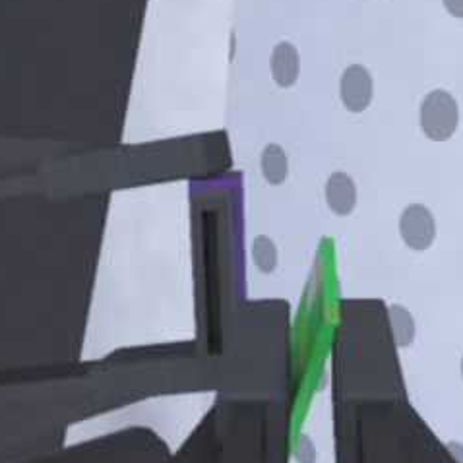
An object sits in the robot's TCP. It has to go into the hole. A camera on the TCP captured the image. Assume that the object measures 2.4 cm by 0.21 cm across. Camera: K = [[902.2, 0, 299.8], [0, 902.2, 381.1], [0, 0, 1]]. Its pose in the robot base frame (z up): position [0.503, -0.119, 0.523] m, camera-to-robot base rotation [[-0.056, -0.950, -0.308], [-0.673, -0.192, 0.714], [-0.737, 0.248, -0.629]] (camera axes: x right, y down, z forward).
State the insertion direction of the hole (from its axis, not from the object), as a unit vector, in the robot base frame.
[0.00, 0.76, -0.65]
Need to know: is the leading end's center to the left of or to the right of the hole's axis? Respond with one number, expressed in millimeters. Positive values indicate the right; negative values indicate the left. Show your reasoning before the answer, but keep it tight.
Leading end at [305, 303], hole at [212, 283]
Gap along the axis ≈ 2.7 mm
Pushed straight in, it lands at [304, 299]
Its miss has a component of 92.3 px to the right
Scale that way ≈ 6.0 px/mm
Offset = 92.3 / 6.0 = 15.4 mm
Answer: 15.4
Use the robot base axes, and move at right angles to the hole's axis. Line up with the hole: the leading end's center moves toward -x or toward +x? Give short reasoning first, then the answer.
Move to the right ≈ -15.4 mm, along [-0.06, -0.65, -0.76]
Move toward the bottom of the picture ≈ -2.8 mm, along [-1.00, 0.04, 0.04]
x: -15.4 × -0.06 + -2.8 × -1.0 = 3.7 mm
Answer: +x
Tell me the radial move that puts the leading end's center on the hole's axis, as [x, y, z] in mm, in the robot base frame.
[3.6, 9.9, 11.5]
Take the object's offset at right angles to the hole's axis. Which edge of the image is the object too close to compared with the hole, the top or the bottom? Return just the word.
bottom
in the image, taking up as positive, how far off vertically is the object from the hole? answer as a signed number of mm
-2.8 mm
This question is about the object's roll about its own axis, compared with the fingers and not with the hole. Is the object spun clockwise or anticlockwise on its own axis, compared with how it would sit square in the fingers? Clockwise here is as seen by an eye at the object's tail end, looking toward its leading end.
Clockwise
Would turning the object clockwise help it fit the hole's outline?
No.
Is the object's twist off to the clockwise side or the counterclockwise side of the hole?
clockwise
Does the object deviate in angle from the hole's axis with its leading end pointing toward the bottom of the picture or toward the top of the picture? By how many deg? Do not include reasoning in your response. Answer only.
Up, 11°
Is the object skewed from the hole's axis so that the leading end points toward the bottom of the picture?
No
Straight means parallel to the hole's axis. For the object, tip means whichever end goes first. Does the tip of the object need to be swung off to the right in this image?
No.
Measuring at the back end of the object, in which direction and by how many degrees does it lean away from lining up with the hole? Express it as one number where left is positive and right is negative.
+2°
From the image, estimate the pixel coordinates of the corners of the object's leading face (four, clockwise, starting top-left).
[321, 234], [334, 238], [290, 366], [278, 363]
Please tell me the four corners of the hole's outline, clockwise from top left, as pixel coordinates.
[201, 210], [216, 209], [222, 354], [207, 354]
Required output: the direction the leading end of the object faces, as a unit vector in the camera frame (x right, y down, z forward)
[0.01, -0.48, 0.88]
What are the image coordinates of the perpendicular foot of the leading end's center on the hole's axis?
[211, 287]
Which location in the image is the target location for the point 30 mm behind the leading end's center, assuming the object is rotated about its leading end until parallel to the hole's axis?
[313, 353]
